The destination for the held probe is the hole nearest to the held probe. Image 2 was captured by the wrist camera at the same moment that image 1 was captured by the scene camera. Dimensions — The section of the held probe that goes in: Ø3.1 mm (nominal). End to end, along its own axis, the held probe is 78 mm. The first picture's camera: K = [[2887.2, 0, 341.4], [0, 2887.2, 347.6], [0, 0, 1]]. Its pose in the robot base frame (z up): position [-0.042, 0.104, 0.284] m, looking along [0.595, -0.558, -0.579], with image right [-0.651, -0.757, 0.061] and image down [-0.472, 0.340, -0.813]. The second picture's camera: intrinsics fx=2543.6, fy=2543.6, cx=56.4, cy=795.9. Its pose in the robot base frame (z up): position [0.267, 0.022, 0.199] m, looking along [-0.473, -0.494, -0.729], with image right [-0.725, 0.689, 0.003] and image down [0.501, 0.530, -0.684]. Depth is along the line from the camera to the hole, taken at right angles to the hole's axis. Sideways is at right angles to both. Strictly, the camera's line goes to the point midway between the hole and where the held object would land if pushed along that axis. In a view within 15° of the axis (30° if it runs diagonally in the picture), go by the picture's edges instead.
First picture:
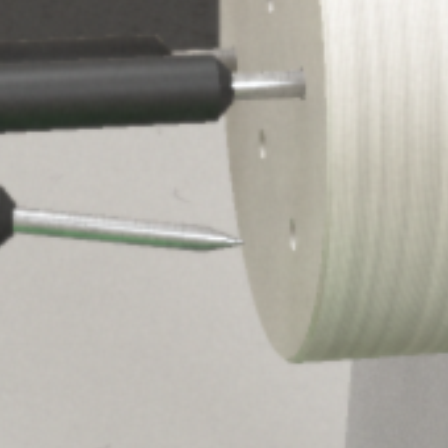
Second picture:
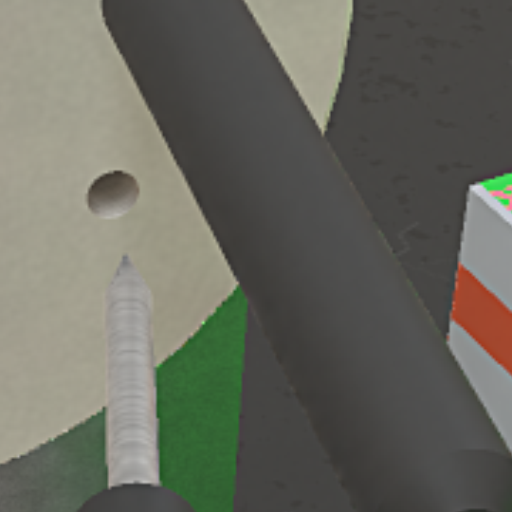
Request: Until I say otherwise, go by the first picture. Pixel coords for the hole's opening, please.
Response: (292, 234)
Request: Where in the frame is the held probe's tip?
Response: (244, 242)
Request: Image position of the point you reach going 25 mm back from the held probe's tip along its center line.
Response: (26, 221)
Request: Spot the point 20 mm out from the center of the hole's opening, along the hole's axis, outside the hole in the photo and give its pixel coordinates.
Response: (119, 244)
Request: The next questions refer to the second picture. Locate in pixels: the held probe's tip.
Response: (126, 257)
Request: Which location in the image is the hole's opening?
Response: (112, 194)
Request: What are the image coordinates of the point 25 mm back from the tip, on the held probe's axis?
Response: (134, 498)
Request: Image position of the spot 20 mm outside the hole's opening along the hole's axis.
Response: (198, 374)
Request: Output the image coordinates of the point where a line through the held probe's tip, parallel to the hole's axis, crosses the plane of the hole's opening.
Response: (104, 210)
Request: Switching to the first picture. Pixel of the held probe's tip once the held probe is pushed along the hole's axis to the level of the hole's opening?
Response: (291, 240)
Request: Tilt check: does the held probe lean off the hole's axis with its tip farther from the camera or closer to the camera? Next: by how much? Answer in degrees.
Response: closer, 11°
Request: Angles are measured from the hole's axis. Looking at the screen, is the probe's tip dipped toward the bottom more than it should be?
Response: Yes
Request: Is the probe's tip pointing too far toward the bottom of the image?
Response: Yes
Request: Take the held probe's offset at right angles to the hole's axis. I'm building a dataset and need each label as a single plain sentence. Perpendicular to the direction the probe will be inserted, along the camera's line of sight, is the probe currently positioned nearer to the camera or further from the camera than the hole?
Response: It is positioned further from the camera.
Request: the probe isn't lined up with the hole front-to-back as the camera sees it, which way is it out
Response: back, away from the camera
